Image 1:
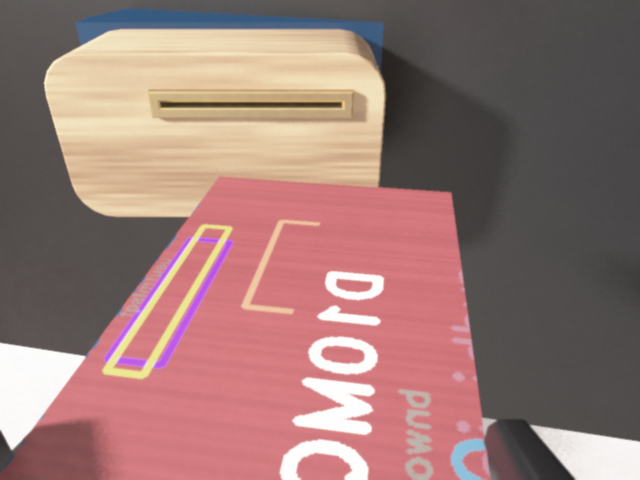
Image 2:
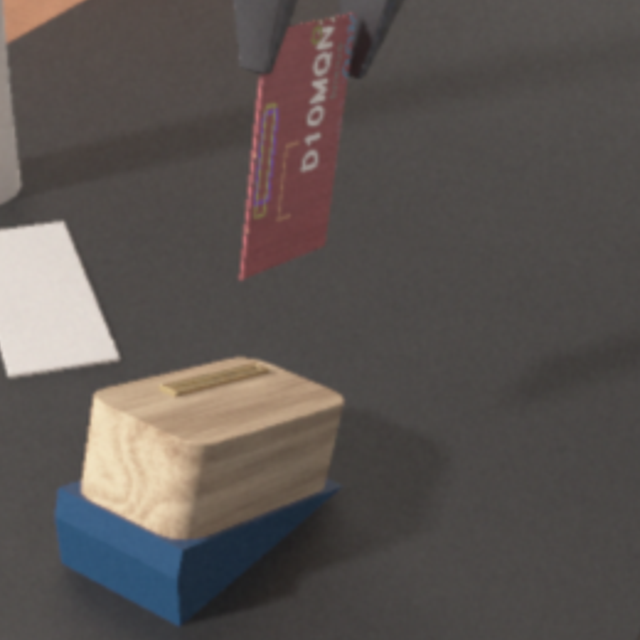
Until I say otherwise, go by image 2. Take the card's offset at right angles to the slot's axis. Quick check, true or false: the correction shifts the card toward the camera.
True
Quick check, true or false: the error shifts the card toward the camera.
False
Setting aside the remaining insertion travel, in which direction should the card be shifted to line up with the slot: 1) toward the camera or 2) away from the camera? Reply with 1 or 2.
1
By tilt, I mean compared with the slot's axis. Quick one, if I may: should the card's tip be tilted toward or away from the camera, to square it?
Toward
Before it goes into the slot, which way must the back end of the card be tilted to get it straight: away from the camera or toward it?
The back end must be tilted 8° away from the camera.
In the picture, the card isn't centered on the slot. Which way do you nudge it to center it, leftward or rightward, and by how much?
Leftward, 17.0 mm
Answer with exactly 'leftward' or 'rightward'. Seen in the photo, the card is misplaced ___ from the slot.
rightward
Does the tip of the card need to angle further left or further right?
Further left
